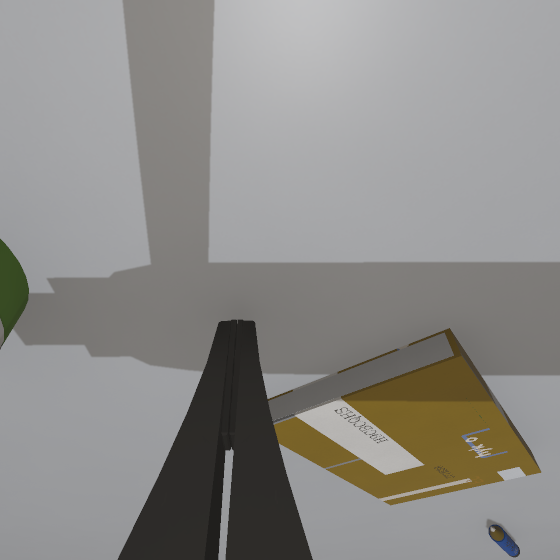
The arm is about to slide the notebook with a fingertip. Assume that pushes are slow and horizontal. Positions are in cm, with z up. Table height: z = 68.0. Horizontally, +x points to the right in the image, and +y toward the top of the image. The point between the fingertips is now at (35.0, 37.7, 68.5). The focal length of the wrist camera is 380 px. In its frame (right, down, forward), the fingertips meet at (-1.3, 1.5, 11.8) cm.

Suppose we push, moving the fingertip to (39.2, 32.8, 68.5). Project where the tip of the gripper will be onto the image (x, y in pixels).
(352, 403)

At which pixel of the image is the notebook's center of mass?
(411, 441)

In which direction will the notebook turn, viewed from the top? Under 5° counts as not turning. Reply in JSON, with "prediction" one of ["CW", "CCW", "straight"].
{"prediction": "straight"}
